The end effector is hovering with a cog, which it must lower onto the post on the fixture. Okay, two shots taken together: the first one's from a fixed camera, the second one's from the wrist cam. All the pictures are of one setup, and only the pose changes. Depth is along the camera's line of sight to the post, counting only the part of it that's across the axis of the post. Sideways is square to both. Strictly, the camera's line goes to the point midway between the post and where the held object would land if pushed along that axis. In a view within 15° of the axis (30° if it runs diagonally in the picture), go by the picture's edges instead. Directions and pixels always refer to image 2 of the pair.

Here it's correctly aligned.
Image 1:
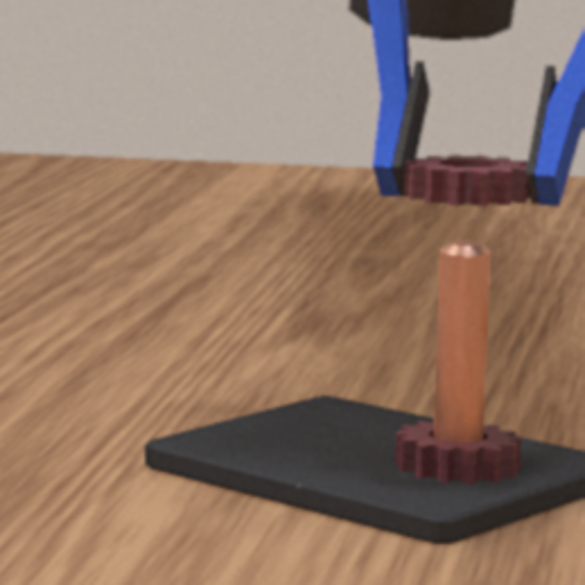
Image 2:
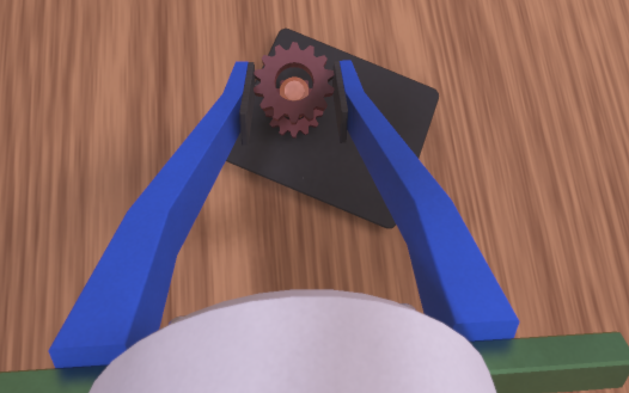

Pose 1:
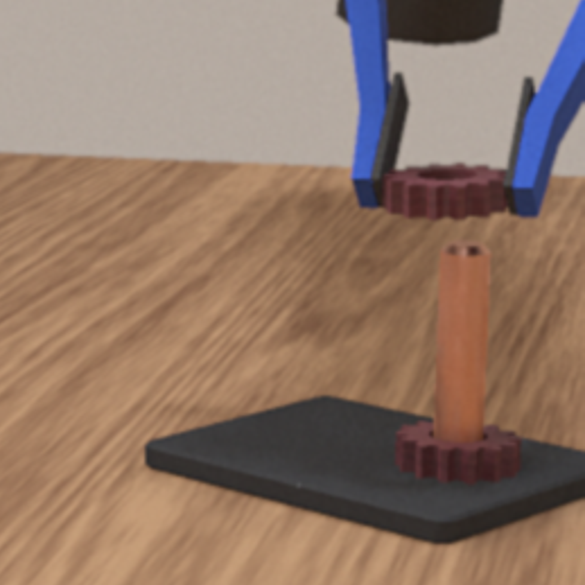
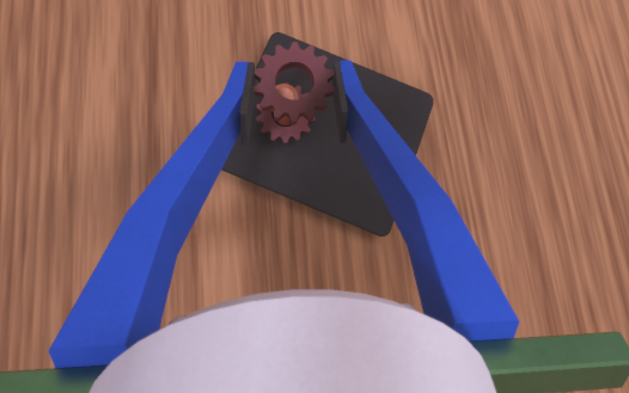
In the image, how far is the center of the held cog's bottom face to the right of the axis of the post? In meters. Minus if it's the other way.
+0.0043

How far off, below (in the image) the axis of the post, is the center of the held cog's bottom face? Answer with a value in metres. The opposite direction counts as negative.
-0.0034

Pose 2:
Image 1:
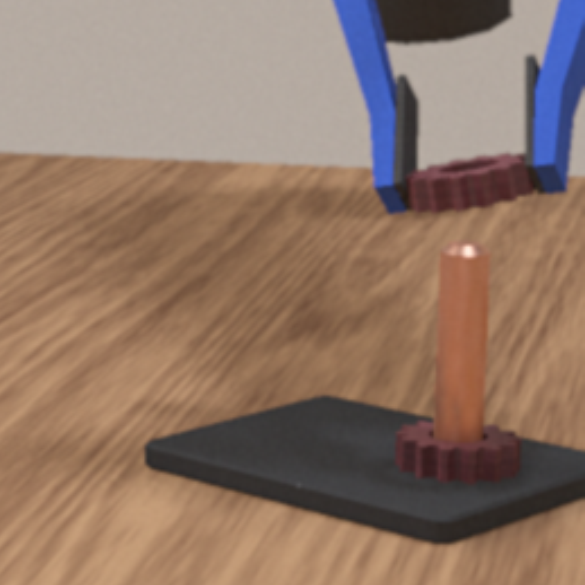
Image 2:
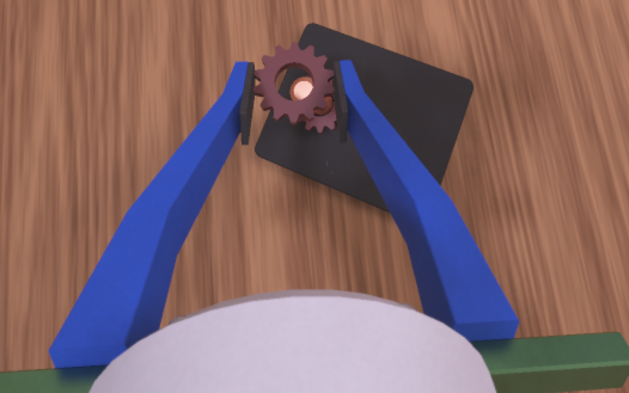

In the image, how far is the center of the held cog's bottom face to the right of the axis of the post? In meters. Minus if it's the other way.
-0.0018

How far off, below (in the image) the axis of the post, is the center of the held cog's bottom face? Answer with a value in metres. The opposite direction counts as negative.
-0.0008

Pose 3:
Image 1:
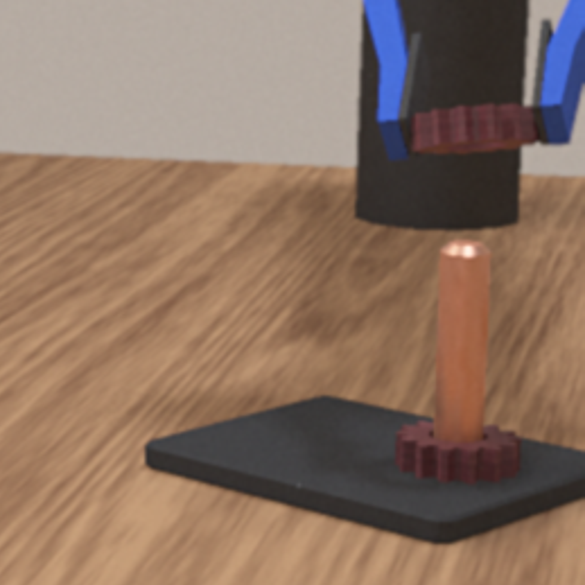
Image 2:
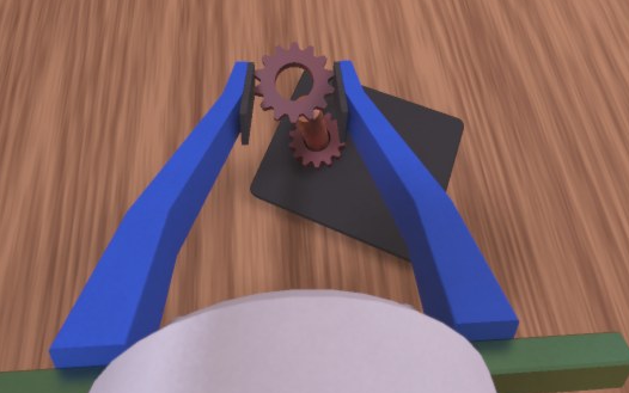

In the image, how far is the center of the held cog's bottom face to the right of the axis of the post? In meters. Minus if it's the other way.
-0.0016

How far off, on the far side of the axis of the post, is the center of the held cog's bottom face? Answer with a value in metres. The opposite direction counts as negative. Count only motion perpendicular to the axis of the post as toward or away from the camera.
+0.0008
